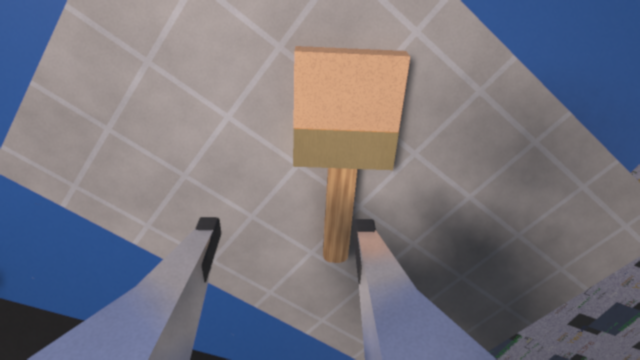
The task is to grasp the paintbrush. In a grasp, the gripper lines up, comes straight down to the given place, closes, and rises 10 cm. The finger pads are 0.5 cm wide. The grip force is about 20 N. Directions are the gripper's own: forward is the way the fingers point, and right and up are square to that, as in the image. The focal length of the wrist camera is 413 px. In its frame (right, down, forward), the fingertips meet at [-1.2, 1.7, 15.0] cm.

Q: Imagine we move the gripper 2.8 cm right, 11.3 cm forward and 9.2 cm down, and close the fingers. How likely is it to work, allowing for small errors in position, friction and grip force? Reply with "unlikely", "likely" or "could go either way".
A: likely

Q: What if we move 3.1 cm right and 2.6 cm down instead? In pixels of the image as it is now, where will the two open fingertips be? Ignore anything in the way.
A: [306, 279] and [427, 280]

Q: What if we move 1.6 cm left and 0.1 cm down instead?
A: [176, 227] and [308, 229]

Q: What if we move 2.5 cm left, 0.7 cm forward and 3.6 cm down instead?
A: [174, 282] and [288, 283]

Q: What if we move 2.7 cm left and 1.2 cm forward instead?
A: [157, 206] and [281, 208]
